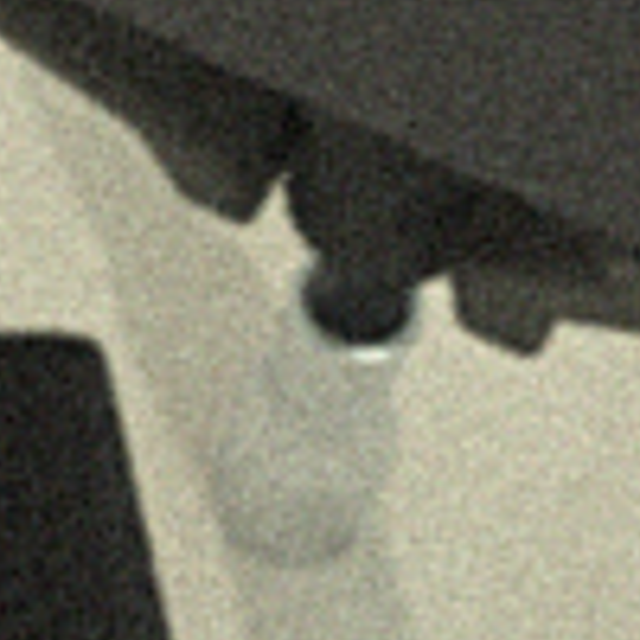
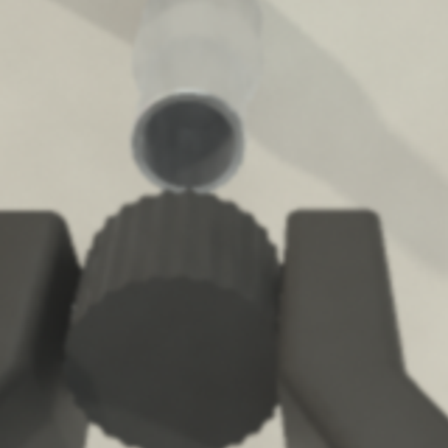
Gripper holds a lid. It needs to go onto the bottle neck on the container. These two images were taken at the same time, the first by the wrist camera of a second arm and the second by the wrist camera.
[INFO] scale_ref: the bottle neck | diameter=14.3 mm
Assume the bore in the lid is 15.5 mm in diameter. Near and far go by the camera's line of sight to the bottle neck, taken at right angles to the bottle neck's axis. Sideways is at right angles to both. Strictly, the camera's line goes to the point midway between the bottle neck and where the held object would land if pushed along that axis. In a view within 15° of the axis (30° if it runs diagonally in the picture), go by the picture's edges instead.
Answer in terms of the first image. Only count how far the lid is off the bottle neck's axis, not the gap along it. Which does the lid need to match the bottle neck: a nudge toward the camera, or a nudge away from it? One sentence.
It needs a nudge away from the camera.
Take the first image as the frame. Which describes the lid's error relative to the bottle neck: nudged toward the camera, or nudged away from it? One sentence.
It's nudged toward the camera.
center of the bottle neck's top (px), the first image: x=358, y=297
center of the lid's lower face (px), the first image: x=388, y=194
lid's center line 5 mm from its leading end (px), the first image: x=398, y=166
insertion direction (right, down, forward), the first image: [0.00, 0.44, 0.90]
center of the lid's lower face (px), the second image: x=183, y=278
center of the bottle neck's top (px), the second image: x=188, y=145
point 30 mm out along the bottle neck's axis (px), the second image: x=175, y=276
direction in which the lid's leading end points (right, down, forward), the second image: [-0.11, -0.51, 0.85]
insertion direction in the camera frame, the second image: [-0.11, -0.51, 0.85]
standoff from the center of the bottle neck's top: 25 mm
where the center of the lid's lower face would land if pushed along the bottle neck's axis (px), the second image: x=192, y=169
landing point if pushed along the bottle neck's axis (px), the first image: x=345, y=322
